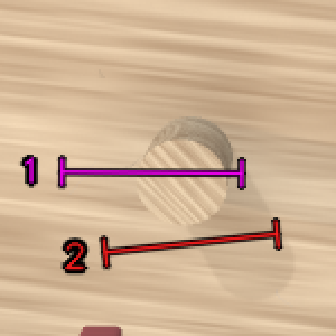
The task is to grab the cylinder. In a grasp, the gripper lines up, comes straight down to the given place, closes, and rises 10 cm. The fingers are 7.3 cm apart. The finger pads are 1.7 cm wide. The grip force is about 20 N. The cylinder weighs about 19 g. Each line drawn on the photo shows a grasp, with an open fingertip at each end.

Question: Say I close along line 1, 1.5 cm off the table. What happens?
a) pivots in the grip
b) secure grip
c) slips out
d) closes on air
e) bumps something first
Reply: b
